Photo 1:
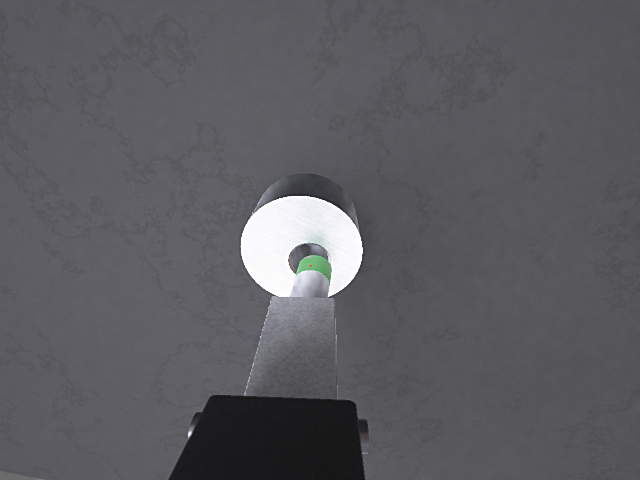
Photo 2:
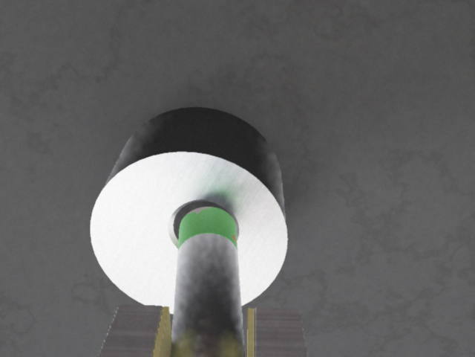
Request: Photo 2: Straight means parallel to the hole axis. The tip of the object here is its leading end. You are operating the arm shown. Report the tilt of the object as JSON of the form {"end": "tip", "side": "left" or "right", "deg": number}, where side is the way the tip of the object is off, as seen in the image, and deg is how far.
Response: {"end": "tip", "side": "left", "deg": 5}

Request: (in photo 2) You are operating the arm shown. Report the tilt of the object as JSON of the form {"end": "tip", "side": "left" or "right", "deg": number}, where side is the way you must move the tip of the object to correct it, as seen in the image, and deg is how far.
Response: {"end": "tip", "side": "right", "deg": 5}

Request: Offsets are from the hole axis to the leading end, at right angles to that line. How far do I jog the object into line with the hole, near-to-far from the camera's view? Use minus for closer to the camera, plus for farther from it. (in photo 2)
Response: +2.8 mm

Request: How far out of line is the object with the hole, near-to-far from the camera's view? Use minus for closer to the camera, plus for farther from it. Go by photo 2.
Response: -2.8 mm

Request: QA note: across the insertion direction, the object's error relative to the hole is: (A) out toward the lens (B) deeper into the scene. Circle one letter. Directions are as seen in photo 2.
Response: A

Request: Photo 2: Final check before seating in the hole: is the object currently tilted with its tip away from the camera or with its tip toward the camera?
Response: It is tilted with its tip 5° toward the camera.

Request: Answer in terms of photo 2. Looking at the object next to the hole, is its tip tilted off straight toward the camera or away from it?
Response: Its tip is tilted off toward the camera.

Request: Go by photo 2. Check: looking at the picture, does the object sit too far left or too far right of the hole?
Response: Too far right

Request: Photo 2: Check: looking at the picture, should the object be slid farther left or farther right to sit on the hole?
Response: Farther left
